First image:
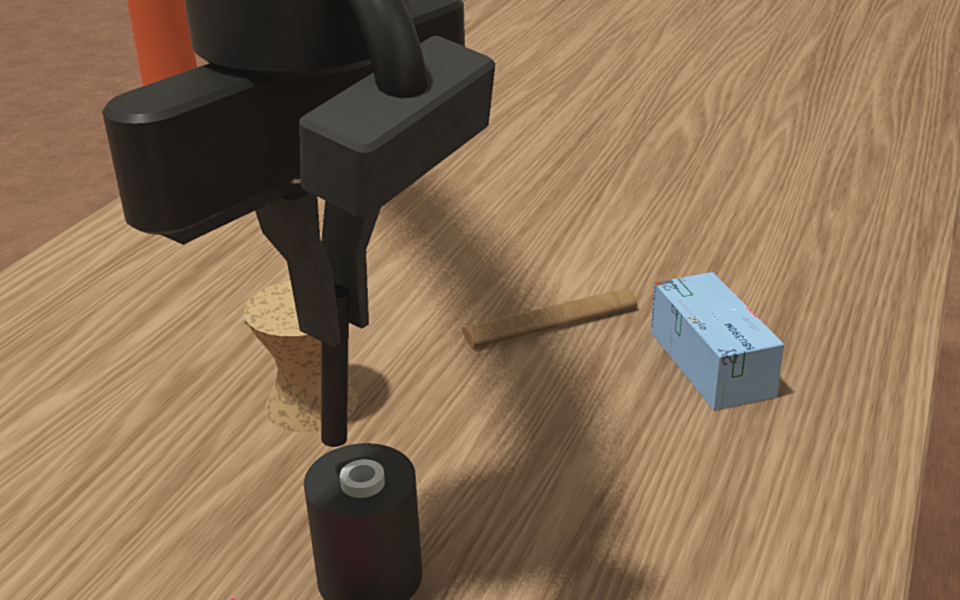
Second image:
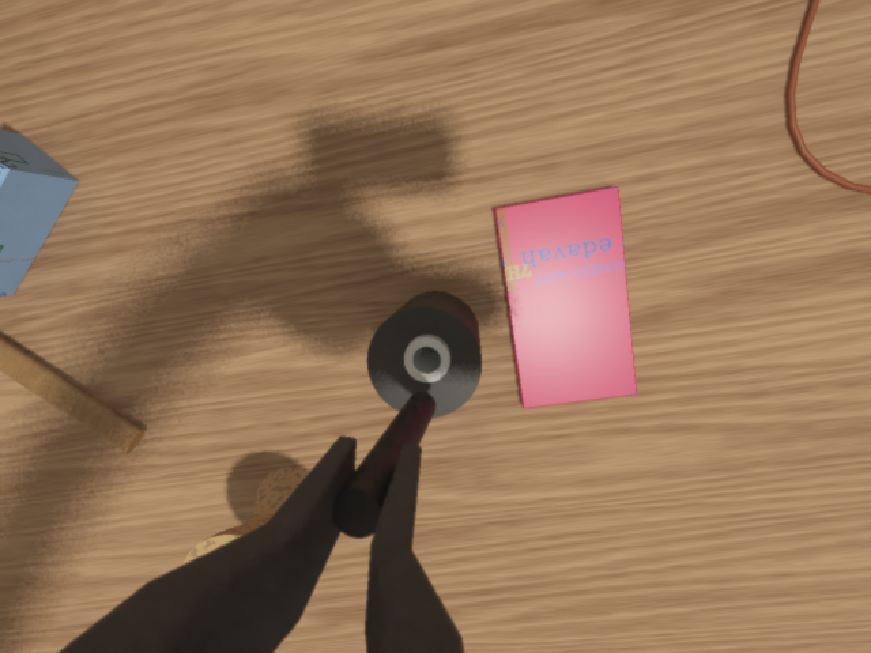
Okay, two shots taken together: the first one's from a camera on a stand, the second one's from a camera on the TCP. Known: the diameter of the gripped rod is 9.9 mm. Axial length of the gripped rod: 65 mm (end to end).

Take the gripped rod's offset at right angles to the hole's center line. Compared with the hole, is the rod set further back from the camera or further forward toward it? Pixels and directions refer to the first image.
Further back
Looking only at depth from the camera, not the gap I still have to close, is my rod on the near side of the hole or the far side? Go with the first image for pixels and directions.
It's on the far side.
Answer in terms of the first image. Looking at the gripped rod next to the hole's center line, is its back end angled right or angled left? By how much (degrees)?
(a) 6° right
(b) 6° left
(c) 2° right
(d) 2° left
a
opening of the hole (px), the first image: (362, 473)
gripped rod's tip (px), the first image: (334, 439)
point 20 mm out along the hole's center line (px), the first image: (357, 432)
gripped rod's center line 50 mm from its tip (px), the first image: (335, 328)
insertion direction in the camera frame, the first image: [0.03, 0.86, 0.52]
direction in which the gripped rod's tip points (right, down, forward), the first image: [-0.07, 0.86, 0.50]
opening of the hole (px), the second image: (426, 360)
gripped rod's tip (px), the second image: (422, 405)
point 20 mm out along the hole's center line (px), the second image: (420, 377)
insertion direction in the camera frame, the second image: [0.09, -0.19, 0.98]
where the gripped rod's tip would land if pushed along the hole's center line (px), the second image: (425, 394)
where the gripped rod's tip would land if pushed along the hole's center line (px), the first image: (336, 461)
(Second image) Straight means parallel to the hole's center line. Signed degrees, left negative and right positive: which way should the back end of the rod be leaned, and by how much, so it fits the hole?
+5°
